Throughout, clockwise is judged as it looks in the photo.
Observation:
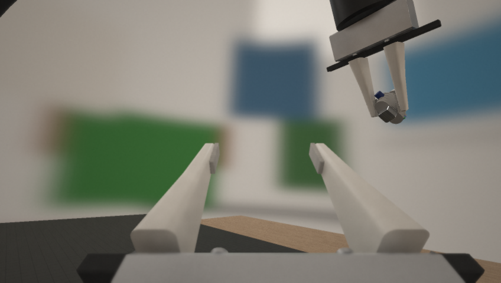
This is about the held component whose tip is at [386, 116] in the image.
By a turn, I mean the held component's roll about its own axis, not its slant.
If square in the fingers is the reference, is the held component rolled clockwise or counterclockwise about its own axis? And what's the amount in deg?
26° counterclockwise
